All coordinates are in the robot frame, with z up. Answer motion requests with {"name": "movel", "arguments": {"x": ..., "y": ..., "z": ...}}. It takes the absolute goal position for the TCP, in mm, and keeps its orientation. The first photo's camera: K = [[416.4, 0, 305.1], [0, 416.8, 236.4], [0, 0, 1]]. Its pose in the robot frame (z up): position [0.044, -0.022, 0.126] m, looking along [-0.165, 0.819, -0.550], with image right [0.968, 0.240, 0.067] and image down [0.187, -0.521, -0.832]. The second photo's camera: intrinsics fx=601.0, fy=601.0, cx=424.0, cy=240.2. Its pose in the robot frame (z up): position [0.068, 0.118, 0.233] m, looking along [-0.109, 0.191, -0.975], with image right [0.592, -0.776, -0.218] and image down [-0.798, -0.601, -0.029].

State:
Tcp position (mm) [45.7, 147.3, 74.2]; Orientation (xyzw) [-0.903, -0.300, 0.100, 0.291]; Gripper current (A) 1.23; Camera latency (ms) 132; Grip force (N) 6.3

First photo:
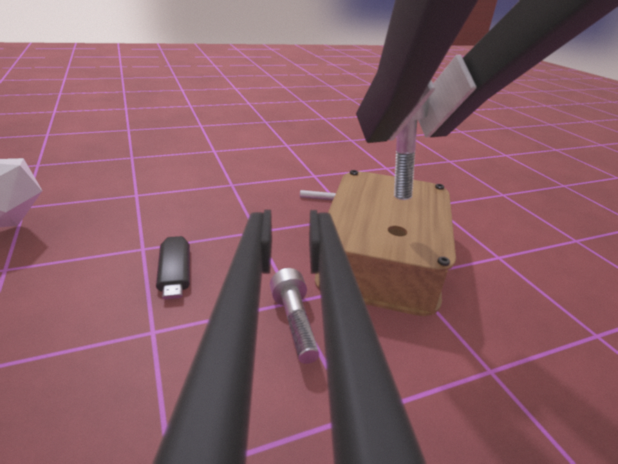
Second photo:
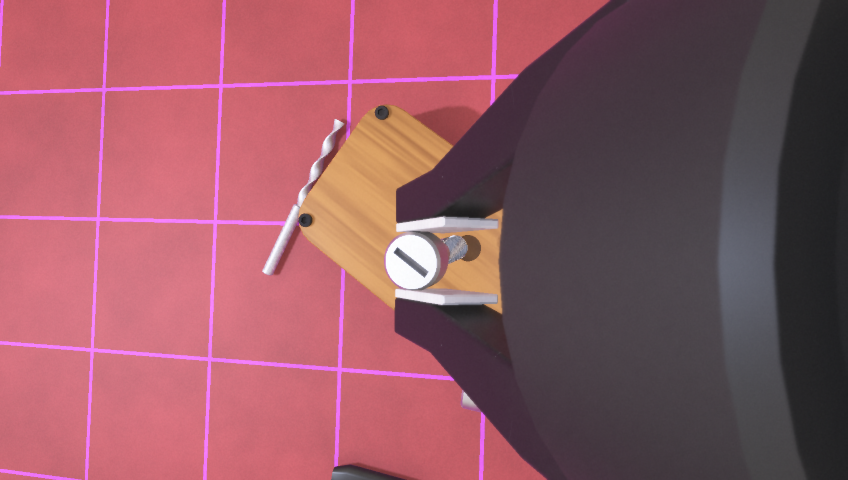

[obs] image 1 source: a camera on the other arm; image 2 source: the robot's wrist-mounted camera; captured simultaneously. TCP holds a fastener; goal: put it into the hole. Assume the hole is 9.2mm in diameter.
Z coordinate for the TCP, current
74.2
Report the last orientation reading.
[-0.903, -0.300, 0.100, 0.291]
